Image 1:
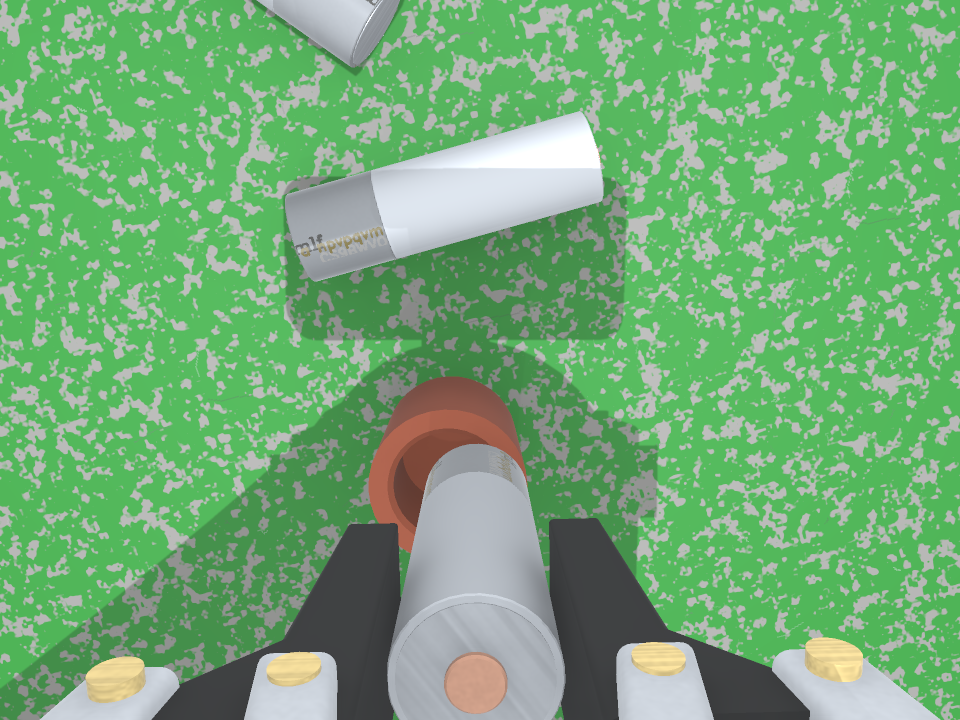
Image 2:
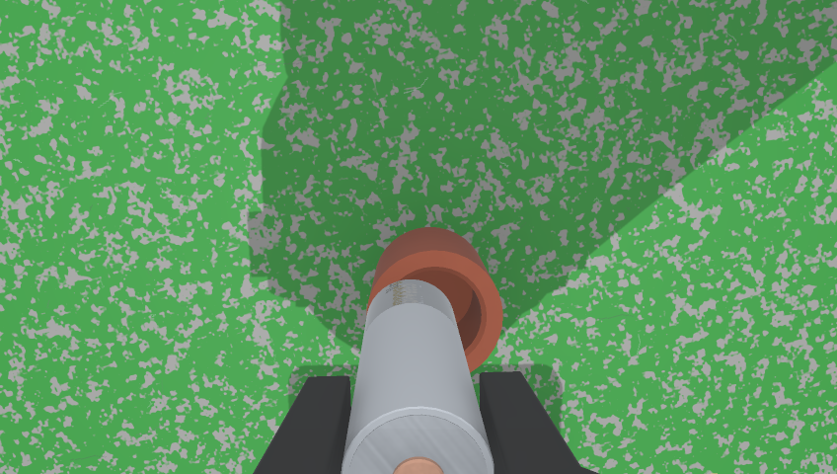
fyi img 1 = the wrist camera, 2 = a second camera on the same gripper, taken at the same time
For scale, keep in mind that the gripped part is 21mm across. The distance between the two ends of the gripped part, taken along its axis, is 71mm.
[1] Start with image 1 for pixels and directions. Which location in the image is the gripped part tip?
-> (476, 492)

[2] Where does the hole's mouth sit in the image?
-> (448, 487)

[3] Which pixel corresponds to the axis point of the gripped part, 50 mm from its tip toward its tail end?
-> (476, 602)

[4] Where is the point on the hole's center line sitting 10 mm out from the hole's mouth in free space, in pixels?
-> (446, 503)

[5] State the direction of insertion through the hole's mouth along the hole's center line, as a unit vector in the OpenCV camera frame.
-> [-0.02, -0.16, 0.99]

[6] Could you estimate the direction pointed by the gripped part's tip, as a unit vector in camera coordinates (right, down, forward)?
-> [0.00, -0.14, 0.99]

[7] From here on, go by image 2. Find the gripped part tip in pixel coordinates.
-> (410, 321)

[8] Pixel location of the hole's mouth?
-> (434, 317)

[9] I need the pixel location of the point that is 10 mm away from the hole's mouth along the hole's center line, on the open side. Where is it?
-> (436, 329)

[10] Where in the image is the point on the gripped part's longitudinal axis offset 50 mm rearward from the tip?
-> (415, 414)

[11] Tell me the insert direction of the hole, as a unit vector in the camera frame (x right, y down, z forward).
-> [-0.02, -0.16, 0.99]

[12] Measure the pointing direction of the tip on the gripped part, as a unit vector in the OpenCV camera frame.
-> [-0.03, -0.18, 0.98]

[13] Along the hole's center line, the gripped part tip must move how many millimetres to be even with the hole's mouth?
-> 3.6 mm

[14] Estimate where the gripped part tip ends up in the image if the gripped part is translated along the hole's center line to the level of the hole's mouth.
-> (410, 317)

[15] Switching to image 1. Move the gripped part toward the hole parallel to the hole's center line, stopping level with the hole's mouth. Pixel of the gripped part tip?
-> (476, 487)

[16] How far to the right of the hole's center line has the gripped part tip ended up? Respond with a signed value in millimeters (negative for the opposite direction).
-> 5.9

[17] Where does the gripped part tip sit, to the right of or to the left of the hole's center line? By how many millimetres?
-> right, 5.9 mm

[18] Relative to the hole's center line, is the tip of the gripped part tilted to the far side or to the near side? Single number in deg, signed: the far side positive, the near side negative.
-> 1

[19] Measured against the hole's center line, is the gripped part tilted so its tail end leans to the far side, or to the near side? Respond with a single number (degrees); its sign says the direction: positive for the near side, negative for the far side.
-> 1

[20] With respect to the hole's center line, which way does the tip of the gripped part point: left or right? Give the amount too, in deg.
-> right, 1°

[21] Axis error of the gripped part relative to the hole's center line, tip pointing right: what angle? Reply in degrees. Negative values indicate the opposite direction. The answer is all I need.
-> 1
